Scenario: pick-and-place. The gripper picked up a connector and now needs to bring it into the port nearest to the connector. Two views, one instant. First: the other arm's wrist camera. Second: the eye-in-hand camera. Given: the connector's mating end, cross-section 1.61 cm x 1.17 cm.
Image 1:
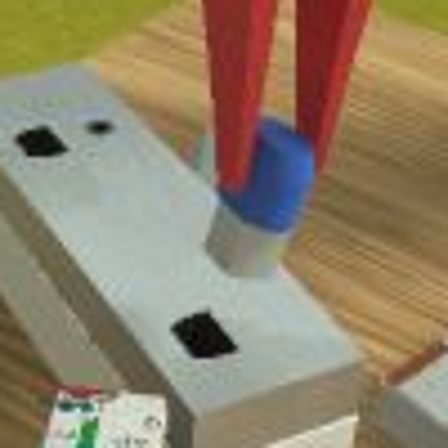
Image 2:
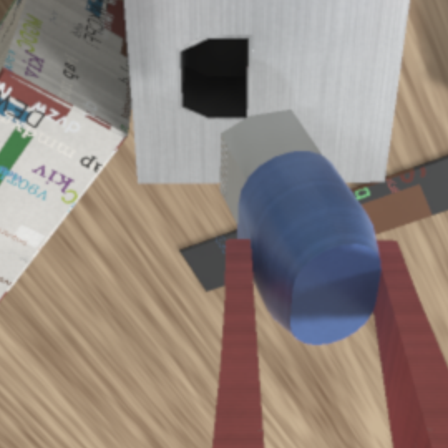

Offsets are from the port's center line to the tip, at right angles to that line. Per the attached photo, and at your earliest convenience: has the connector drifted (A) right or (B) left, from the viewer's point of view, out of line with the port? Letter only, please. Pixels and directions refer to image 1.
A

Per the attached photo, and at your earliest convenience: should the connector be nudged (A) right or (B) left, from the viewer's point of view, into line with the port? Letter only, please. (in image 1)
B

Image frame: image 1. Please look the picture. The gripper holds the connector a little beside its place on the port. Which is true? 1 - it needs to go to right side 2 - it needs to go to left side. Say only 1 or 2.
2

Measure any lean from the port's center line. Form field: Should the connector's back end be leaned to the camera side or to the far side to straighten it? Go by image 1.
The back end should be leaned 10° to the camera side.

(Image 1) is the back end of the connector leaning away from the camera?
yes

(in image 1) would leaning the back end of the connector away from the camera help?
no

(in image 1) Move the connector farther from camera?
No

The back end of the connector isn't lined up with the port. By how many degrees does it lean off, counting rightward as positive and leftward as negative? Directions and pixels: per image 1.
+14°

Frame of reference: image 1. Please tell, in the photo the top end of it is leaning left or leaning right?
right
